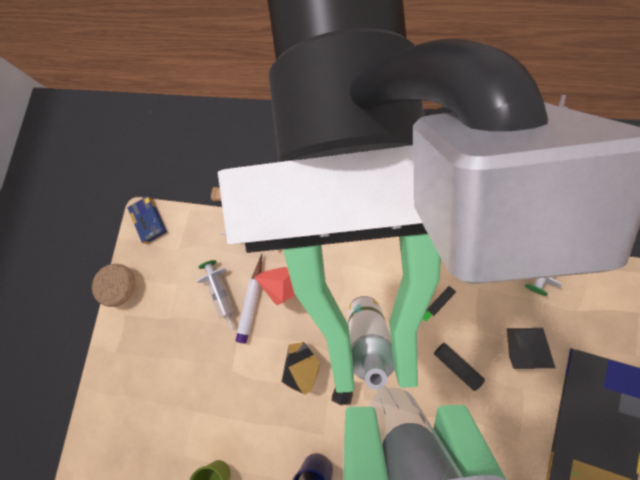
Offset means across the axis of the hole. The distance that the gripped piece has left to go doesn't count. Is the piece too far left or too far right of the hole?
right
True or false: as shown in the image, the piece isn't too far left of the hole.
True
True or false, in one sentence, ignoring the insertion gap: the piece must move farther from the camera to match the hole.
True, it must move farther from the camera.
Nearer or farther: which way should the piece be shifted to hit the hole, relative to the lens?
Farther
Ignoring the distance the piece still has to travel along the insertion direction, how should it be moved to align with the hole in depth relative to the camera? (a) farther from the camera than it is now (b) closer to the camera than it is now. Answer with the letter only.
a
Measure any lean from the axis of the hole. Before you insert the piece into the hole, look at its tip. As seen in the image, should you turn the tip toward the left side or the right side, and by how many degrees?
The right side, 6 degrees
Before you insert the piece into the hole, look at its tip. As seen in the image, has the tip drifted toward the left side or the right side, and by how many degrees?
The left side, 6 degrees
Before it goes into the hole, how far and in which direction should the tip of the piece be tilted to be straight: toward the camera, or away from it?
5° toward the camera
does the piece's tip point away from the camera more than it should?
yes
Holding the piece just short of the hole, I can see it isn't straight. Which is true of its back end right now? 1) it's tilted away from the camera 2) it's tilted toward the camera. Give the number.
2
